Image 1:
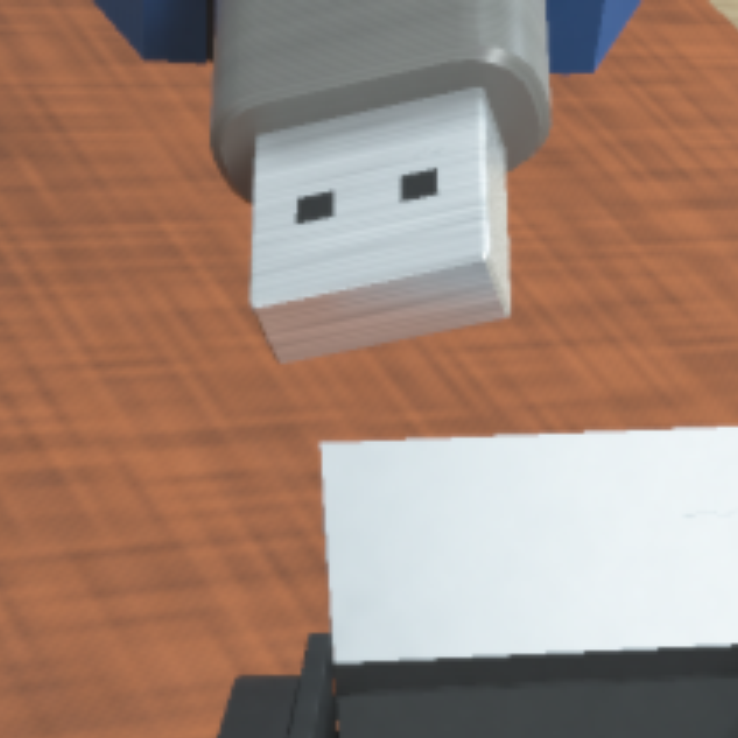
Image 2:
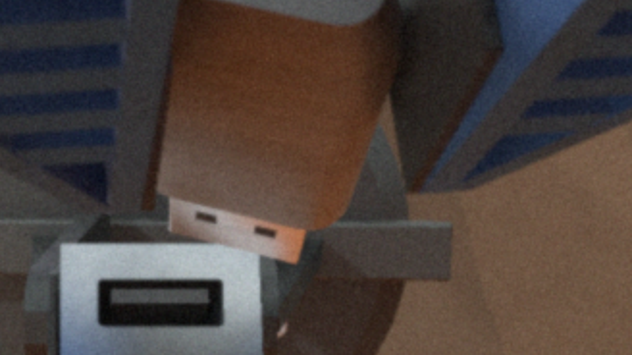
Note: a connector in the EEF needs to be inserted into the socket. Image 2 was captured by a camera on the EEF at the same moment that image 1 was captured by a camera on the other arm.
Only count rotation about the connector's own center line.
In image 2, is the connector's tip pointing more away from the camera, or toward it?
Away
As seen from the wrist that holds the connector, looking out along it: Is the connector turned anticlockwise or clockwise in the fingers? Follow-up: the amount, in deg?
21° clockwise
